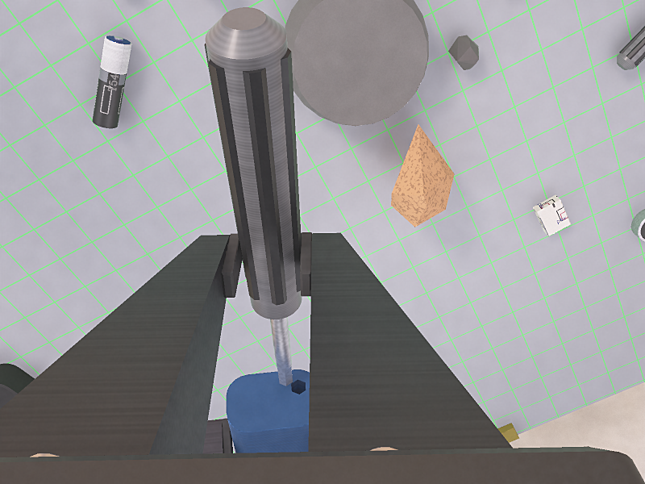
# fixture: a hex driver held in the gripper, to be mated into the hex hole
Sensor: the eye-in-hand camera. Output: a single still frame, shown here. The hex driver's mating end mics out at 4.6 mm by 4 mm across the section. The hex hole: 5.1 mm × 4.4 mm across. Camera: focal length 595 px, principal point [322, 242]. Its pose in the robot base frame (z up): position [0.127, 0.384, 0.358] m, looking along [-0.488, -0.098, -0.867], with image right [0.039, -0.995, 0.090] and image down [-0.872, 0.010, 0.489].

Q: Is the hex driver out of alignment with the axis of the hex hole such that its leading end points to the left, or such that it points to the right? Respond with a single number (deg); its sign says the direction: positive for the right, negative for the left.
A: 1.1
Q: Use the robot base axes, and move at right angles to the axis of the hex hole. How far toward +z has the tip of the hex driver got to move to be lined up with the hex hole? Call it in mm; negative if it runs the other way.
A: 1.2
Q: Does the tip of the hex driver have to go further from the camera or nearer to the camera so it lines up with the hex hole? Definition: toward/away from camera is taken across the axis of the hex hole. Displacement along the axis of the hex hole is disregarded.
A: nearer
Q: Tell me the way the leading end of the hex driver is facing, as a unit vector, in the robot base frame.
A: [-0.94, -0.08, -0.34]
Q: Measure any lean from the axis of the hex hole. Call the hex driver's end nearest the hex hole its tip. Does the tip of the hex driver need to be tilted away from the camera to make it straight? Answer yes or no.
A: no
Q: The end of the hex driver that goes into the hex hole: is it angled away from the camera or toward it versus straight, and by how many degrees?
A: Away from the camera, 1.7°
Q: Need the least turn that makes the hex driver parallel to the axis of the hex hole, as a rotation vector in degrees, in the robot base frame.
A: [0, 2, -1]
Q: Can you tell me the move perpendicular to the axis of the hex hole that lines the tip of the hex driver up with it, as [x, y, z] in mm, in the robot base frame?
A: [-0.2, -3.7, 1.2]
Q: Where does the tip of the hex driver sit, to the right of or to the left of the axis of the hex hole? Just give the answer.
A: left
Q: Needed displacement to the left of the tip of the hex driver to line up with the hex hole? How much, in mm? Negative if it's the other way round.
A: -3.7
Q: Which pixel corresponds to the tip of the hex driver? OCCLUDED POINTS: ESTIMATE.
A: [285, 379]
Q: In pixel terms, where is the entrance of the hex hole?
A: [298, 386]
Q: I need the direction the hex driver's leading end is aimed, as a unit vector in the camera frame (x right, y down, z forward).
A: [0.01, 0.65, 0.76]
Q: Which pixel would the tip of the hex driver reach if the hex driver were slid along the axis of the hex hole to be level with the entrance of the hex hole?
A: [286, 384]
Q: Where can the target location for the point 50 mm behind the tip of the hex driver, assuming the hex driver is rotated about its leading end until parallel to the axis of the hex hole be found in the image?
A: [278, 275]
